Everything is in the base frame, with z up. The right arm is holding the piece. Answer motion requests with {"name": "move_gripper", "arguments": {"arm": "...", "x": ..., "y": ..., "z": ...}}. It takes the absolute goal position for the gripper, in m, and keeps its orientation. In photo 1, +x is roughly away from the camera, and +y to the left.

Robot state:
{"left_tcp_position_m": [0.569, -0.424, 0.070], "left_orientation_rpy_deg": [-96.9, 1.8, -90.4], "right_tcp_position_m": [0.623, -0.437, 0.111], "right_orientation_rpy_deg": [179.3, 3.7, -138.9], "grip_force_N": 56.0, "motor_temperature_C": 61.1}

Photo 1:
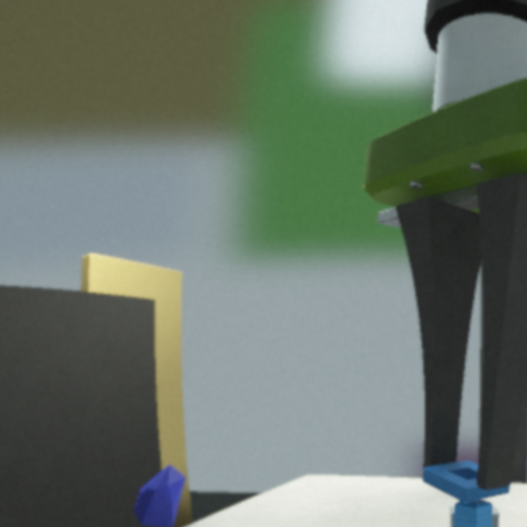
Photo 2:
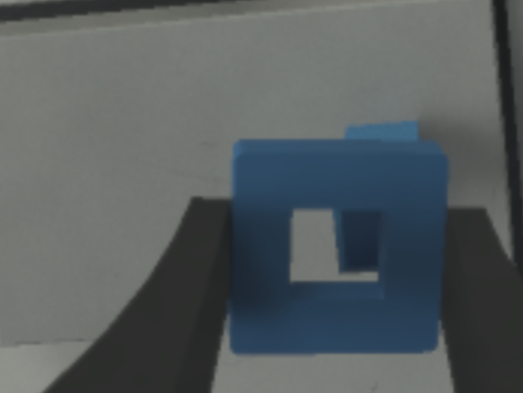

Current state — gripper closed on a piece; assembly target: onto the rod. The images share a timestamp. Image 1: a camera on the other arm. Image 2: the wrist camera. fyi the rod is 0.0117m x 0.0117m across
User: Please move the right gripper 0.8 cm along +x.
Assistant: {"name": "move_gripper", "arguments": {"arm": "right", "x": 0.631, "y": -0.437, "z": 0.111}}
